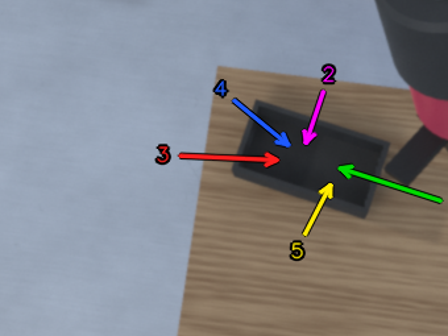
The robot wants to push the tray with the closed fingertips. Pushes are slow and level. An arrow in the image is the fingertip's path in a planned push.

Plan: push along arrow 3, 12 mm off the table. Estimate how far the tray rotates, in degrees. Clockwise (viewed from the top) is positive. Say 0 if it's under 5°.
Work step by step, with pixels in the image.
The push goes from (180, 155) to (276, 160).
In the image, it goes mostly right.
The center of mass is at (310, 161).
The push's line passes through the center of mass.
Pushing right, through the center of mass, slides it with almost no turn.
Answer: 0
